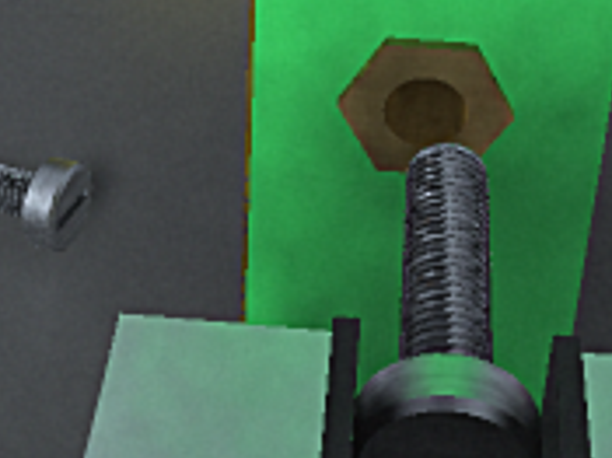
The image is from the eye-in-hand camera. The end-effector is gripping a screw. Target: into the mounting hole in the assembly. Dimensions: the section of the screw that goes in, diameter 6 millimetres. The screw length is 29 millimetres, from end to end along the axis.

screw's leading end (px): (447, 174)
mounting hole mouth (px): (425, 112)
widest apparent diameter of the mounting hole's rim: 83 px
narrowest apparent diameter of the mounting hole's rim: 68 px
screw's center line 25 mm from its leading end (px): (445, 424)
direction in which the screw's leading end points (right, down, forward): [0.09, -0.53, 0.84]
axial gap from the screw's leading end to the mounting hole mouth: 10 mm
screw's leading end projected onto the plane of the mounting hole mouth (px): (447, 100)
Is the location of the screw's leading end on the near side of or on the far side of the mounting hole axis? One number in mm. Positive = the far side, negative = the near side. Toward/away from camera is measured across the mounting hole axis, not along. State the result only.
-1
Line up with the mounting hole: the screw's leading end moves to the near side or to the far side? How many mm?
far side, 1 mm
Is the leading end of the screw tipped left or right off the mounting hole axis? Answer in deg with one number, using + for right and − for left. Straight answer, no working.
0.3
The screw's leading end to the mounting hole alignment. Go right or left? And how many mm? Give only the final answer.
left, 2 mm
